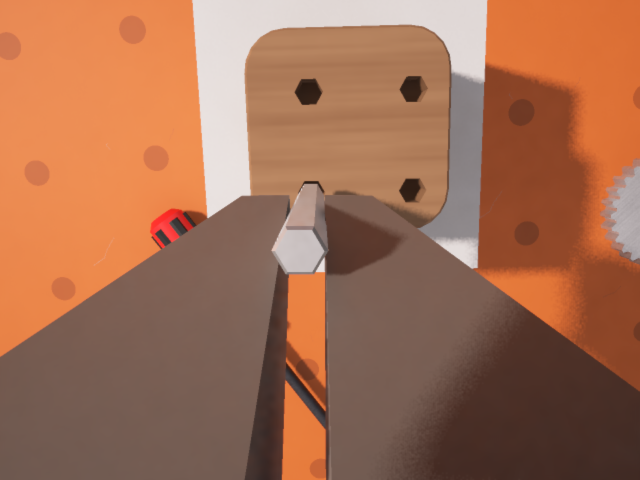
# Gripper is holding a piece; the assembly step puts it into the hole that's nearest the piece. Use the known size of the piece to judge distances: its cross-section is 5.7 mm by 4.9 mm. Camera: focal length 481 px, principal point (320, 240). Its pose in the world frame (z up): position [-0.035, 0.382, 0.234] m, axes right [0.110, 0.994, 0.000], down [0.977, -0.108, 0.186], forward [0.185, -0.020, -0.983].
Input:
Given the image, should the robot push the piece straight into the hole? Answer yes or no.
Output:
Yes. It's lined up and straight, so push it straight in.

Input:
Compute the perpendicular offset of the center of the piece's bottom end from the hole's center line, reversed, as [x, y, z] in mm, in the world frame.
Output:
[0.3, 0.0, 0.0]

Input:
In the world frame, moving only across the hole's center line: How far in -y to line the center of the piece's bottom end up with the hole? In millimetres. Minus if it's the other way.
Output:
0

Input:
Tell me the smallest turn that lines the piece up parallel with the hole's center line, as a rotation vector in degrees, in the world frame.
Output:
[0, 0, 0]

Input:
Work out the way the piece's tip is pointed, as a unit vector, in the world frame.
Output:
[0.00, 0.00, -1.00]
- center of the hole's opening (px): (311, 193)
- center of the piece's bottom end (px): (310, 195)
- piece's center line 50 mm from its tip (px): (302, 234)
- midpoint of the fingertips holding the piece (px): (307, 205)
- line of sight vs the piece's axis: 5°
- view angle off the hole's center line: 5°
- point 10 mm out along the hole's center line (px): (310, 197)

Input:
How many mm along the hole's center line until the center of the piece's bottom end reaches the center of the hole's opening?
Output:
Hard to tell from nearly end-on: roughly 3 to 15 mm. A look from the side would help.
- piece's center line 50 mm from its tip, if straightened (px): (302, 234)
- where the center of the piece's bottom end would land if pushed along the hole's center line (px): (311, 191)
